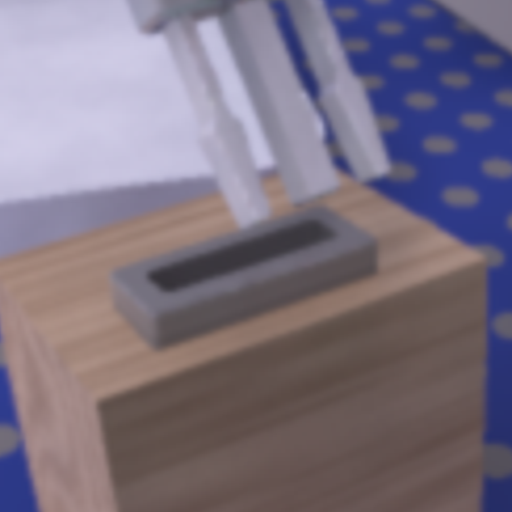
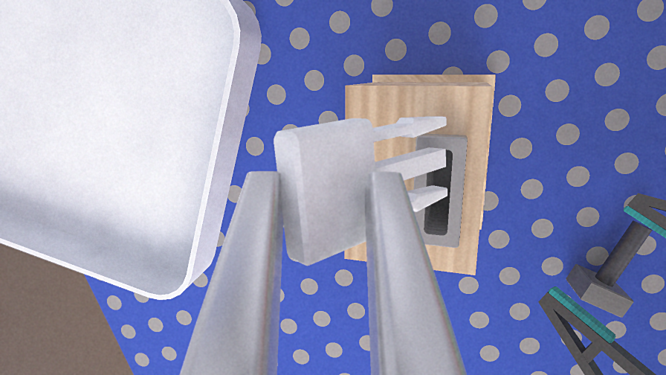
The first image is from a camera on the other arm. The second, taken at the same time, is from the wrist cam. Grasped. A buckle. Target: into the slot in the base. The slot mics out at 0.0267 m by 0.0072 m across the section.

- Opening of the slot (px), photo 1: (243, 254)
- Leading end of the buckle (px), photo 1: (317, 199)
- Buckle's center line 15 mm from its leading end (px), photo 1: (276, 97)
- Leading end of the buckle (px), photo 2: (438, 156)
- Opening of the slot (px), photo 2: (437, 193)
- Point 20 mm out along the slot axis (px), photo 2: (432, 213)
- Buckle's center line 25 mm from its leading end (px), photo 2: (377, 174)
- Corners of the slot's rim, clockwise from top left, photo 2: (428, 148), (453, 150), (447, 236), (423, 233)
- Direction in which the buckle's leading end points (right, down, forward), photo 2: [0.76, -0.22, 0.61]
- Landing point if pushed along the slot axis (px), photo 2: (439, 153)
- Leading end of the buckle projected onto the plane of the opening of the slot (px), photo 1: (319, 228)

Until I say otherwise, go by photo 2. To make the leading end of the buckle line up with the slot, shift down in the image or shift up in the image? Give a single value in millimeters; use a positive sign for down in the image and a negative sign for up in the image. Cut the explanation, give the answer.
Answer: 12.0

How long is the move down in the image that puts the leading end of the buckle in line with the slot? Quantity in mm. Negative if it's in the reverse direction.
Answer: 12.0

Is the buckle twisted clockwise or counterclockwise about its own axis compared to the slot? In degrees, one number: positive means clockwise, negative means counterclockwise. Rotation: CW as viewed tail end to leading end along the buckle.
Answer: -4

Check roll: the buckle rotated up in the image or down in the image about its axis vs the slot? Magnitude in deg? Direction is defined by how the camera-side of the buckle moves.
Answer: 4° up

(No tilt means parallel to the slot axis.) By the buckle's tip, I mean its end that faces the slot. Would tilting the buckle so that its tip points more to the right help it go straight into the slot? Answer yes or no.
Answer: no

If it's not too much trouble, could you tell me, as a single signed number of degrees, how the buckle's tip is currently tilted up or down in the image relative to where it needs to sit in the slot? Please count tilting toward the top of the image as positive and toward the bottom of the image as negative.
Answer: +3°

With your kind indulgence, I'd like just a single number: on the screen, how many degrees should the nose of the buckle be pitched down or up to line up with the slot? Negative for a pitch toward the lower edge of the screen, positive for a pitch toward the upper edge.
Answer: -3°

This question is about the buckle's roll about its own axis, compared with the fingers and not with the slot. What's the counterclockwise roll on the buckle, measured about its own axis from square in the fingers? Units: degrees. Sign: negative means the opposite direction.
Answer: 8

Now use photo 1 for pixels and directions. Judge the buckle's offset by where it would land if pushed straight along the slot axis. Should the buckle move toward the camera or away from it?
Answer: toward

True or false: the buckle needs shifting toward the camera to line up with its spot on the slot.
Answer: True

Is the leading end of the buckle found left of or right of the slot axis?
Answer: Right

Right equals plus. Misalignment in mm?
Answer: 10.5 mm
